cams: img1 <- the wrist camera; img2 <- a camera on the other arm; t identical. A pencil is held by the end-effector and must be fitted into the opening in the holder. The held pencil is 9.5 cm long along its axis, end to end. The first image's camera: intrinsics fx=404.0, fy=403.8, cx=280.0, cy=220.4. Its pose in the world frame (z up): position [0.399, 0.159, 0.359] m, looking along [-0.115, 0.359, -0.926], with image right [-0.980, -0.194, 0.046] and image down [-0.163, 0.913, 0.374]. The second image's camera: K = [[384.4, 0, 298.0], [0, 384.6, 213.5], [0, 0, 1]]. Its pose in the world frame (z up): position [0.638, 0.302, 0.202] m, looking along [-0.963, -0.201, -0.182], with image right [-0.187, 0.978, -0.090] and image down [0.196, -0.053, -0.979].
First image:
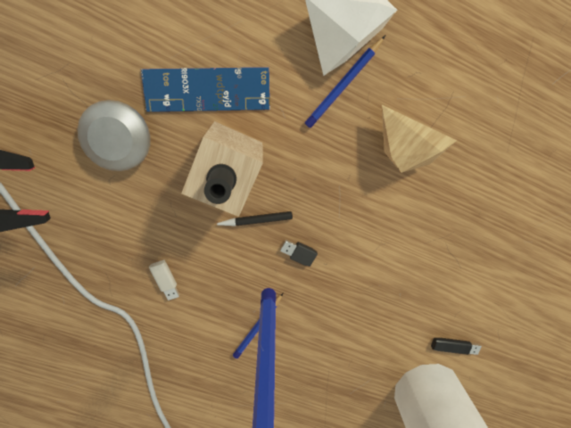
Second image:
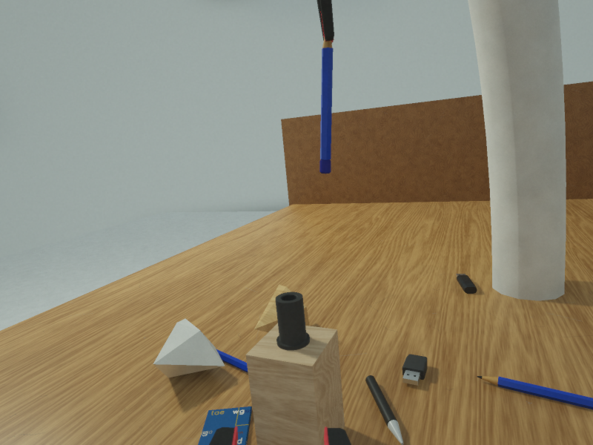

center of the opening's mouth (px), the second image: (289, 297)
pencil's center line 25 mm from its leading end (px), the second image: (325, 135)
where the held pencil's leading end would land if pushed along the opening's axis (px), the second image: (333, 276)
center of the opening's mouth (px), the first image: (217, 191)
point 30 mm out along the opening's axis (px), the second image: (284, 252)
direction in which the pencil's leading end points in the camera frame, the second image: [0.00, 0.97, 0.23]
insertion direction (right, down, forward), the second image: [0.09, 0.98, 0.18]
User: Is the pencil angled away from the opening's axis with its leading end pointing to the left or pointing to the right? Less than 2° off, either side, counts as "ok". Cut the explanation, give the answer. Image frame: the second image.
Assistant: left
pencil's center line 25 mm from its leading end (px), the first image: (267, 326)
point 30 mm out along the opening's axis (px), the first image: (212, 207)
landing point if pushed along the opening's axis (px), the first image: (266, 234)
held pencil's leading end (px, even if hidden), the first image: (268, 292)
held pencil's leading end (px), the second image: (325, 173)
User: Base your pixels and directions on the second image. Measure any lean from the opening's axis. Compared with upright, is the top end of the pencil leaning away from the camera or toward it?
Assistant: toward
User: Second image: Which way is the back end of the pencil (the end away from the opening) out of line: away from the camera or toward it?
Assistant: Toward it
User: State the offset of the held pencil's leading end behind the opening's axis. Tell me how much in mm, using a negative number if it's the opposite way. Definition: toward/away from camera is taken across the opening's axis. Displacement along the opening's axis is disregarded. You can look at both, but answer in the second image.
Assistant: 31.8
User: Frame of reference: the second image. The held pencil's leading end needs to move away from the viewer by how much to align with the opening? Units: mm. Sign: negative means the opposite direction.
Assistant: -31.8
